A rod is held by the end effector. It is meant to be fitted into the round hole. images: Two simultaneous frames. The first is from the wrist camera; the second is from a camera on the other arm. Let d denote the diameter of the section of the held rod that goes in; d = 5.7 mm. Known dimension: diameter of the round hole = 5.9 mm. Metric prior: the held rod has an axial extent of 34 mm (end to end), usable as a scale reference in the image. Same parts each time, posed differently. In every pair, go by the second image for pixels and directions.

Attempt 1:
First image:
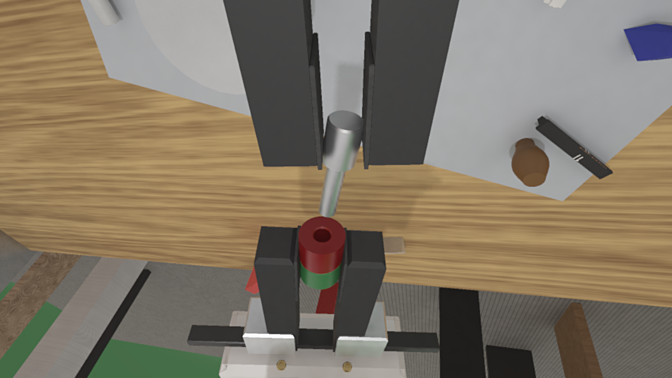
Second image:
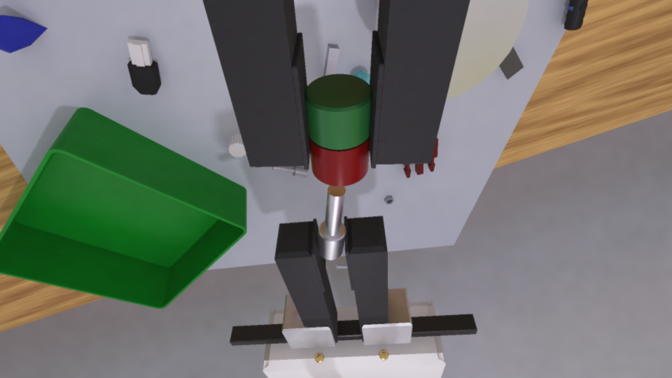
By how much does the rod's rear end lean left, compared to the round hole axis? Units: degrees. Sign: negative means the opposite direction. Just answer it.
+5

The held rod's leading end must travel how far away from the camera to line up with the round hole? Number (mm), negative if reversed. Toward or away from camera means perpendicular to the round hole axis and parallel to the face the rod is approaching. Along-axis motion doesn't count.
-1.2

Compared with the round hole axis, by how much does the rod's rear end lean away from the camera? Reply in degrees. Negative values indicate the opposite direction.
+1
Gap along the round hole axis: 11.3 mm

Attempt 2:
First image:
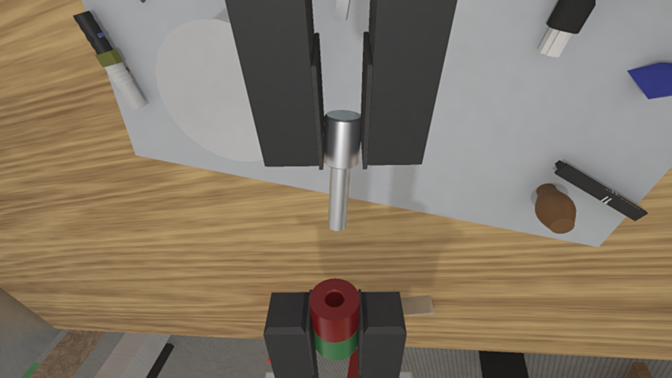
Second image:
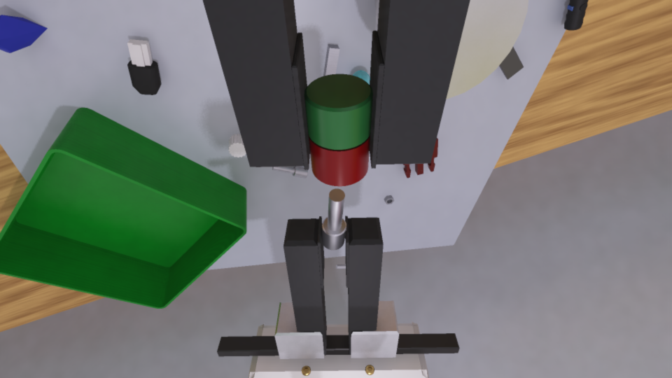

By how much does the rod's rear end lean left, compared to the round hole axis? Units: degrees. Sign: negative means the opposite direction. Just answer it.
+4

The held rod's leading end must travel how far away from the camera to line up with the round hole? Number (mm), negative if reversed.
-9.4

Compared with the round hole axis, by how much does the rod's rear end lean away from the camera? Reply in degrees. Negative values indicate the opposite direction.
+7
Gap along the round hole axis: 22.7 mm

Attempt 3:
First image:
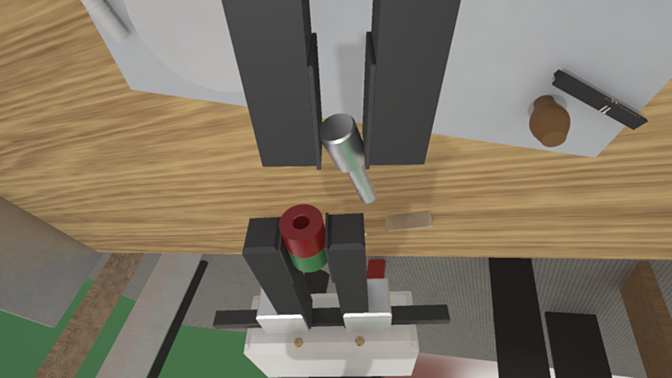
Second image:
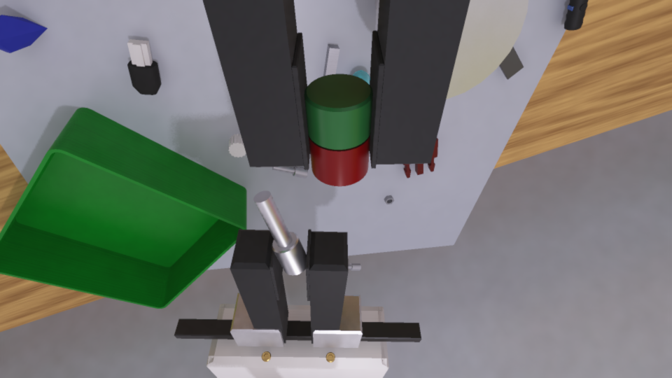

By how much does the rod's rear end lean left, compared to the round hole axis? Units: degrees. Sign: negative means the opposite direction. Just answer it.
-11

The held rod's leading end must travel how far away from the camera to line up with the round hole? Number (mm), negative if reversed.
-4.3

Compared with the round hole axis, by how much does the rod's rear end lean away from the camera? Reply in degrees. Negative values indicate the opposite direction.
-10
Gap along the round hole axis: 12.5 mm

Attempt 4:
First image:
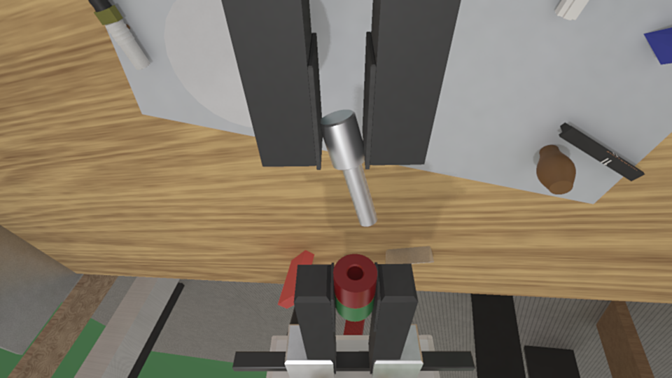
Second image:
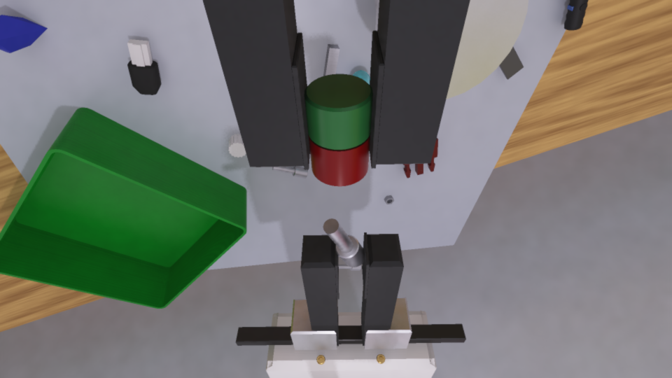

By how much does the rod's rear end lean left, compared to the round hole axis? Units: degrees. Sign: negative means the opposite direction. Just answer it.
-16

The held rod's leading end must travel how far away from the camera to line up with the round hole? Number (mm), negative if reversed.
-0.6

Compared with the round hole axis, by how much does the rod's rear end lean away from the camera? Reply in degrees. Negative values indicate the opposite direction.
+13
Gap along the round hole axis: 28.8 mm

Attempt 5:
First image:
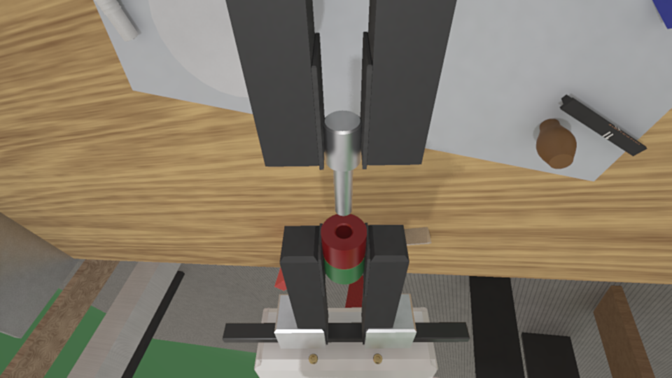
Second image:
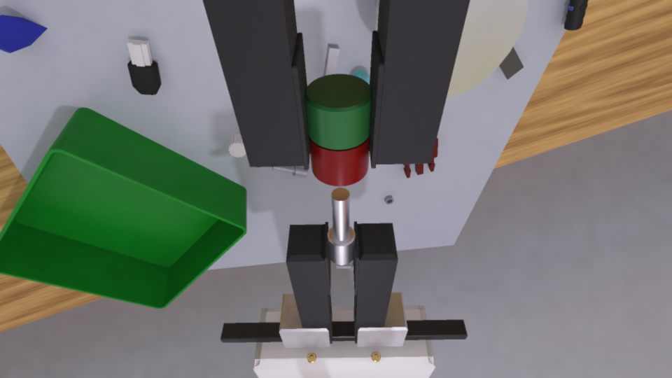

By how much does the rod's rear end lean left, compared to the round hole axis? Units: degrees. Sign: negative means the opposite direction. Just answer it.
0

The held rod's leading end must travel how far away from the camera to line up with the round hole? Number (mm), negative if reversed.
0.0

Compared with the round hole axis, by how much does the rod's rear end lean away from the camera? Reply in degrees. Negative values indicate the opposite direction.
0
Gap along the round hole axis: 11.9 mm

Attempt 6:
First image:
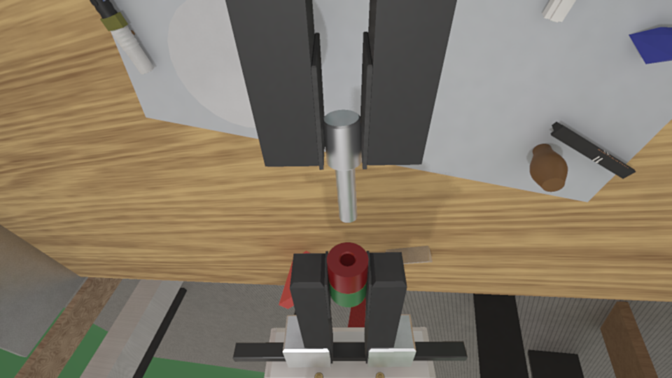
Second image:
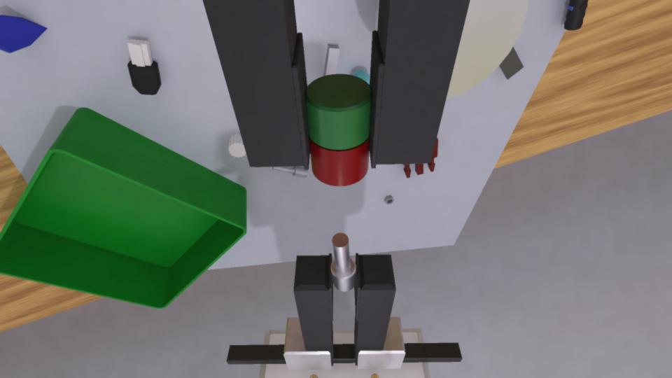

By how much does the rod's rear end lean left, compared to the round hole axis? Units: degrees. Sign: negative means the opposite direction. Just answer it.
-2

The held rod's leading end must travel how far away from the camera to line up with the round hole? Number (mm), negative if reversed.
+4.4

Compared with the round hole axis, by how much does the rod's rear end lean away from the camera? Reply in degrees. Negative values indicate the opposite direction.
+5
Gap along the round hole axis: 30.1 mm
